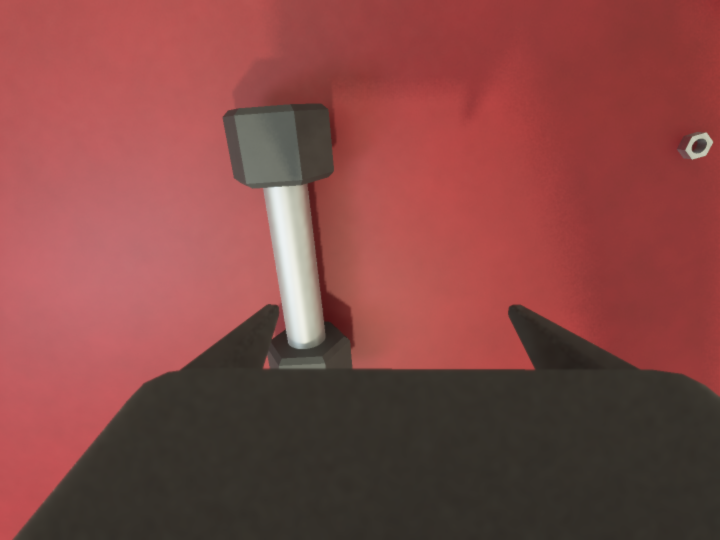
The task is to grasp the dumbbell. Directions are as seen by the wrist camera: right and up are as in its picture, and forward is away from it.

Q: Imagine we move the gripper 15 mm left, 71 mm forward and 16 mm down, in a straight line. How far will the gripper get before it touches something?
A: All the way

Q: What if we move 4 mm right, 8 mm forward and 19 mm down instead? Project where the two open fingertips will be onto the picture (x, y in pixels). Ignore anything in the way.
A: (294, 358) and (510, 359)

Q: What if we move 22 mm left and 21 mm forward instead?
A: (236, 304) and (435, 304)
